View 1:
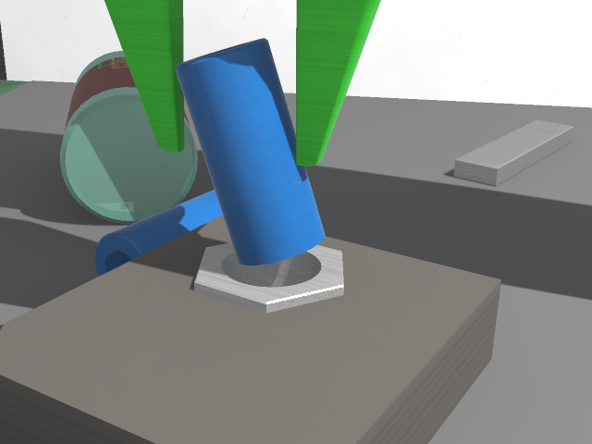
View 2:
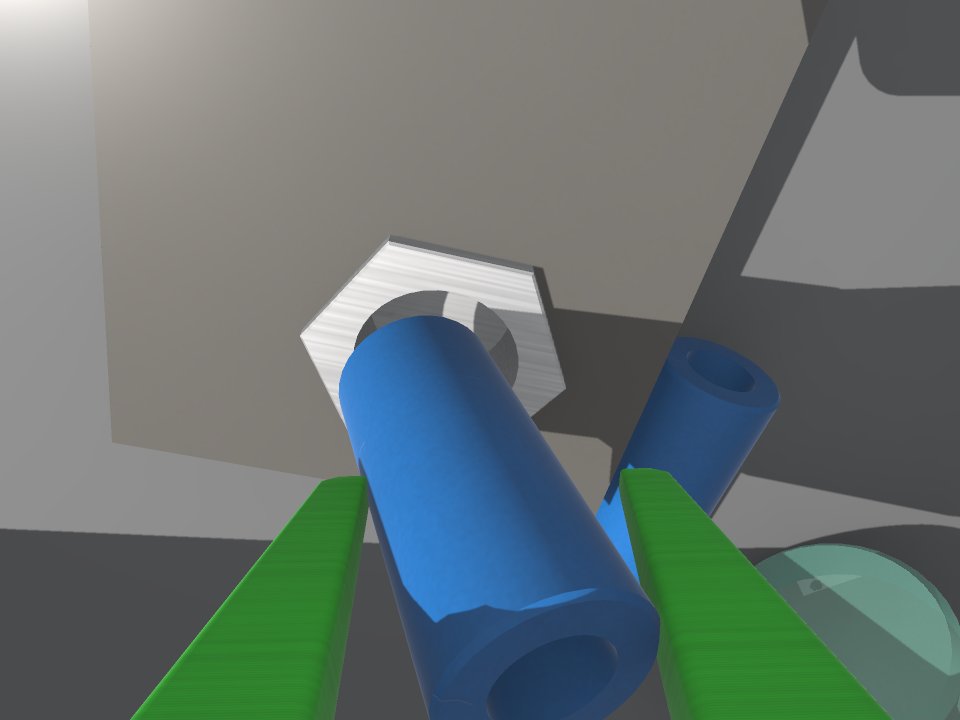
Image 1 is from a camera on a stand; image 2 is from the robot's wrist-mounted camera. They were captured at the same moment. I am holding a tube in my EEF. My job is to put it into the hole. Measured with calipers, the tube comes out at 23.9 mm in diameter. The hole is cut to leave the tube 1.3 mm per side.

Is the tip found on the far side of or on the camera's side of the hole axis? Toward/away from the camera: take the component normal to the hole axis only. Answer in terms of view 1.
camera's side

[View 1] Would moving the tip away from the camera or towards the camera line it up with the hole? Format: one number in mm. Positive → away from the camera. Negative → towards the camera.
1

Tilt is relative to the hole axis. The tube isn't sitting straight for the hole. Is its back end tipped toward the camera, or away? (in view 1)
Away

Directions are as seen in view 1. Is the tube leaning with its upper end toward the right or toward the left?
Its upper end is leaning toward the left.

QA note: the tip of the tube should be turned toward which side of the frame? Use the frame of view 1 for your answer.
Left

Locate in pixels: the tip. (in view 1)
[281, 246]

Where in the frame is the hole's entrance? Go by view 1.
[271, 265]

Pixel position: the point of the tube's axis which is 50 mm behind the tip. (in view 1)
[223, 60]

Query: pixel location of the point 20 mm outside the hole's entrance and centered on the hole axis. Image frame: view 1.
[272, 194]

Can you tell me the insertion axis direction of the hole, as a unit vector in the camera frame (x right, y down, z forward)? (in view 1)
[-0.02, 0.93, 0.37]

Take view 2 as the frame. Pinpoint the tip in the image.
[416, 384]

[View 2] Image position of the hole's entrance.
[436, 364]

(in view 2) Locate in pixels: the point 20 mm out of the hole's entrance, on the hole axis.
[428, 443]

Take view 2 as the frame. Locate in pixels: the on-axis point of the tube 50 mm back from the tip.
[543, 663]

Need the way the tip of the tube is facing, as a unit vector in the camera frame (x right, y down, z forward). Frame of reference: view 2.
[-0.32, -0.51, 0.80]

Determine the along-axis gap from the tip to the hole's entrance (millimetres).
6 mm

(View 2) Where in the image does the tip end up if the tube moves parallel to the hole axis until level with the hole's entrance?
[419, 364]

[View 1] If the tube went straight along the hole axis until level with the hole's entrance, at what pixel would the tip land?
[281, 266]
